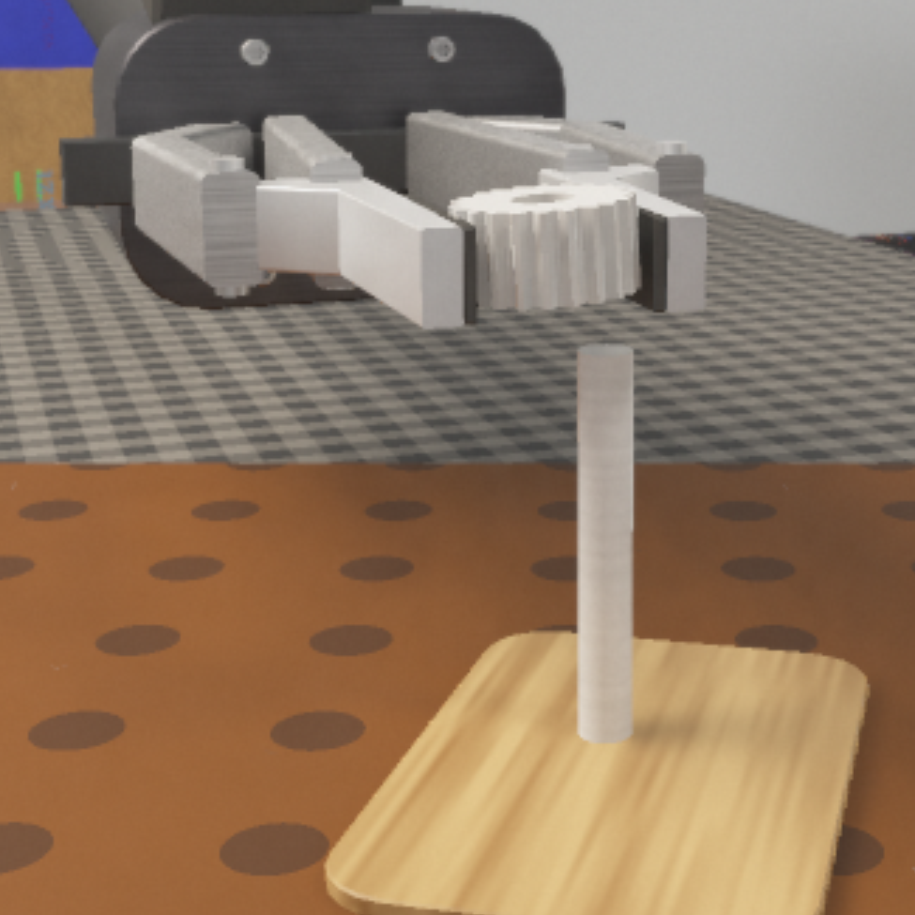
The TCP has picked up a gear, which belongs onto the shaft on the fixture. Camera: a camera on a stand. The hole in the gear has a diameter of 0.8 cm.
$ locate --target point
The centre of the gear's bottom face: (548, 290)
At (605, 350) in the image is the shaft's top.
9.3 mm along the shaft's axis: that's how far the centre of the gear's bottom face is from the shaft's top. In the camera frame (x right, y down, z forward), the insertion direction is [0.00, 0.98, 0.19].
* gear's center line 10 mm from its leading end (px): (543, 210)
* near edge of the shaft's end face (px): (606, 356)
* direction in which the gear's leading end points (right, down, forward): [0.06, 0.98, 0.21]
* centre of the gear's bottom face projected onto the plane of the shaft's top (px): (549, 363)
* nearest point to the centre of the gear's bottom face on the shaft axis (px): (605, 279)
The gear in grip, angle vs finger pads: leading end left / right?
right
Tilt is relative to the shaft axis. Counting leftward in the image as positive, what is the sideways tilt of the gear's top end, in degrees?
3.5°
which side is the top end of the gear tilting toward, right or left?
left
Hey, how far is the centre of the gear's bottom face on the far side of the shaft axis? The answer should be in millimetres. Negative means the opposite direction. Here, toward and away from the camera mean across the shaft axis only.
-7.8
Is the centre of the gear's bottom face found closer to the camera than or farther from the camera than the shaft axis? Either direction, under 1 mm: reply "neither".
closer
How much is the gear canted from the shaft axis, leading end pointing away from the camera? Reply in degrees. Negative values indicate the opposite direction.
0.9
